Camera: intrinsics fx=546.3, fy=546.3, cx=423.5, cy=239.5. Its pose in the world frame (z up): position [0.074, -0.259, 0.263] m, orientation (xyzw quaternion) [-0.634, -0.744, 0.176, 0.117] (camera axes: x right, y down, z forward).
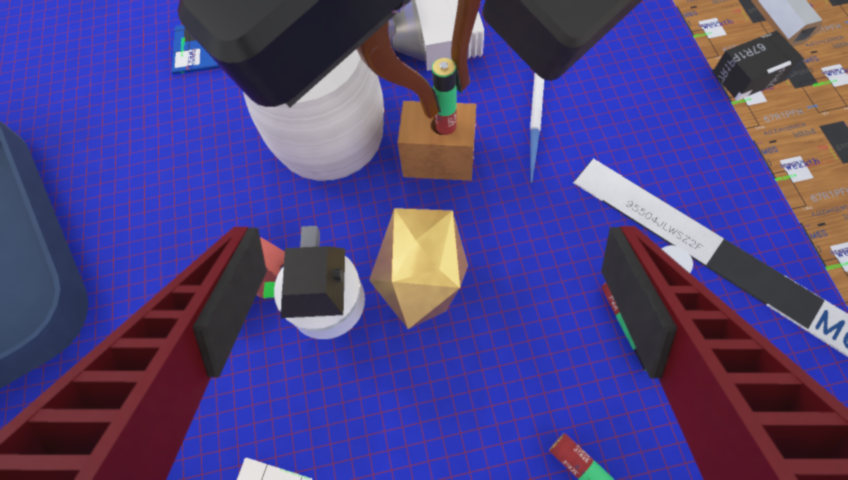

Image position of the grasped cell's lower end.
[446, 126]
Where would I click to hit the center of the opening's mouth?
[443, 124]
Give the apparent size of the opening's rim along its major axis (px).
24
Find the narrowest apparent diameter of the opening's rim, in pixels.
20
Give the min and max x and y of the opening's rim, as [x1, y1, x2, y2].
[431, 114, 454, 134]
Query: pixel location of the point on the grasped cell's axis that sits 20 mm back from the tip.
[445, 101]
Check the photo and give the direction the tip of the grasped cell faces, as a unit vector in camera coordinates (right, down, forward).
[0.06, 0.40, 0.91]
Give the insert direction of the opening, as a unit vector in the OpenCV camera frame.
[0.05, 0.41, 0.91]
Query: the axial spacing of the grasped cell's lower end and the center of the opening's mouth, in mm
0.5
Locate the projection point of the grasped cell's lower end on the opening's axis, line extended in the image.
[442, 123]
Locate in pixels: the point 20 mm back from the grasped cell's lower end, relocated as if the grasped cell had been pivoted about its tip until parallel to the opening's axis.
[445, 101]
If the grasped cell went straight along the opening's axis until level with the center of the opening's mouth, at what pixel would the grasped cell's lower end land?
[446, 127]
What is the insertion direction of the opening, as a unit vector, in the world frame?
[0.00, 0.00, -1.00]
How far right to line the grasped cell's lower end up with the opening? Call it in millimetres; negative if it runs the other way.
-1.7
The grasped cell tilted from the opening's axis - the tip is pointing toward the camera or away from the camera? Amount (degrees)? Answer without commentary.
0.5° away
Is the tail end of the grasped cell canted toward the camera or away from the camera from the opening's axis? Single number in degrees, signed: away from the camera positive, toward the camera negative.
-0.5
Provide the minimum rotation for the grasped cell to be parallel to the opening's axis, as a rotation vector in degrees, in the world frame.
[-1, -1, 0]
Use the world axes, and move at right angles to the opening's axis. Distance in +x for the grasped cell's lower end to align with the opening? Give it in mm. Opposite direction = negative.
-1.5
